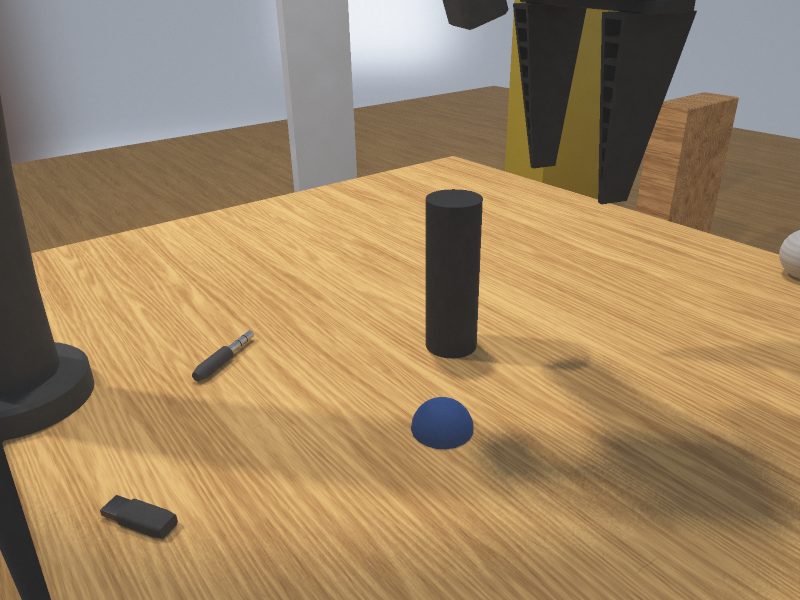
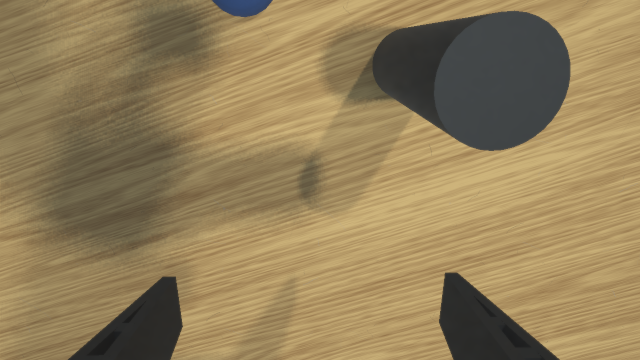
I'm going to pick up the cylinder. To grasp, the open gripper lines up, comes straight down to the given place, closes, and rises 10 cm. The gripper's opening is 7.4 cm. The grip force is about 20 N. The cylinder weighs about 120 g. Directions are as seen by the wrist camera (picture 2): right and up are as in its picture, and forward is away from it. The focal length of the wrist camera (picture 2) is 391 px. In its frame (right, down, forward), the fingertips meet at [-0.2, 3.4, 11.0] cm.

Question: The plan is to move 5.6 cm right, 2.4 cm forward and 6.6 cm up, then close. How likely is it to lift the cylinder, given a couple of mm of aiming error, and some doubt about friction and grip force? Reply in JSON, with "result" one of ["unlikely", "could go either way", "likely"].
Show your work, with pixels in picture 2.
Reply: Open fingertips: [367, 85] and [580, 85]
Their height above the table: 9.3 cm
Way in: clear.
The fingers overlap it by 2.4 cm from their tips.
Width at the pads: 3.8 cm
Once gripped, the pads press on it head-on.
Weight: about 120 g
Center of mass: [438, 71], 0.2 cm horizontally from the middle of where it's gripped
The pads can hold that.
Answer: {"result": "likely"}
